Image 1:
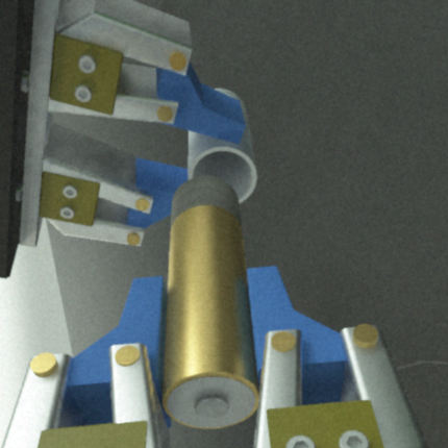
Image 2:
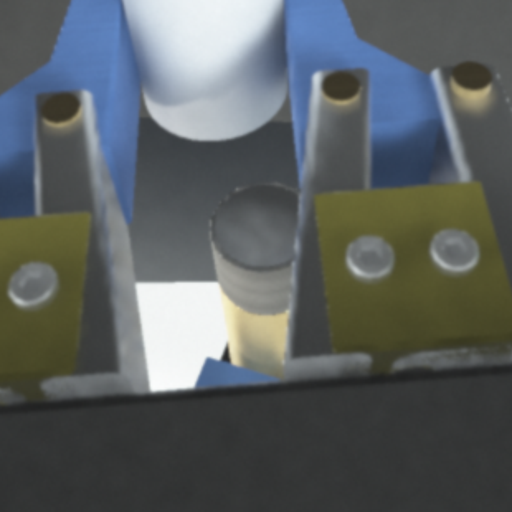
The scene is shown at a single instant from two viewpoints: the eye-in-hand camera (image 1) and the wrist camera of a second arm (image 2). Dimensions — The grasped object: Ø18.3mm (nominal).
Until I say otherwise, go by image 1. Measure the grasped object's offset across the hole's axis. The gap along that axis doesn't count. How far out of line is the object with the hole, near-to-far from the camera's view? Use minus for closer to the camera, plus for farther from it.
-7.8 mm
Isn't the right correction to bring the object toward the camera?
No
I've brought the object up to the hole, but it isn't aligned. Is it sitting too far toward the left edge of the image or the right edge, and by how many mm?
The left edge, 5.3 mm
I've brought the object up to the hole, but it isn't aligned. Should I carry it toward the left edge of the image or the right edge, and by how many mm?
The right edge, 5.3 mm
